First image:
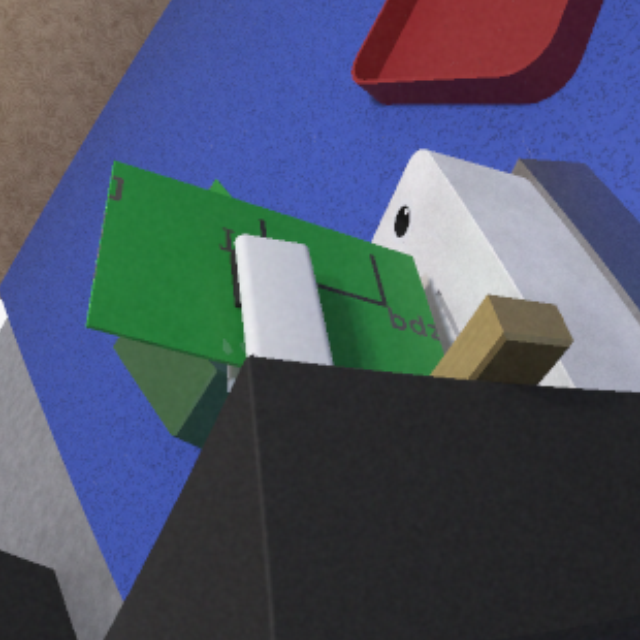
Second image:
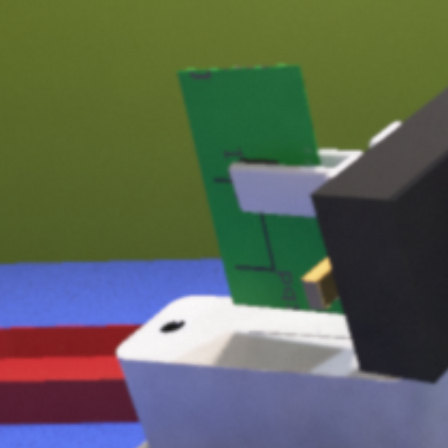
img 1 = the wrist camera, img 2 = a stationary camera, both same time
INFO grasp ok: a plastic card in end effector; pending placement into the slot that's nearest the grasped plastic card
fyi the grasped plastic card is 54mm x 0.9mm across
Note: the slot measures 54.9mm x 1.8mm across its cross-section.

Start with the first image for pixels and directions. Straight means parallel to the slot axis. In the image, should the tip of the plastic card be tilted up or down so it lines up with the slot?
up
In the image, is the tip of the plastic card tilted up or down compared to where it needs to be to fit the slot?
down
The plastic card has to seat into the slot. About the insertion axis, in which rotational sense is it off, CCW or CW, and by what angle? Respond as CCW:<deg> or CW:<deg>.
CW:6
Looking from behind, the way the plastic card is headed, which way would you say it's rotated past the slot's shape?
Clockwise.
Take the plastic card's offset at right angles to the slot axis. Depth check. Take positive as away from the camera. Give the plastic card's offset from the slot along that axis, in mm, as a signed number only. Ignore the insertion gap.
+5.3
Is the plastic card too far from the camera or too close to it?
Too far from the camera, by 5.3 mm.
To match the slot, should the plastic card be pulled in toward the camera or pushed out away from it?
Pulled in
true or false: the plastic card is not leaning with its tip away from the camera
false
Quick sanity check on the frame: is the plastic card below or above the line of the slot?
Above
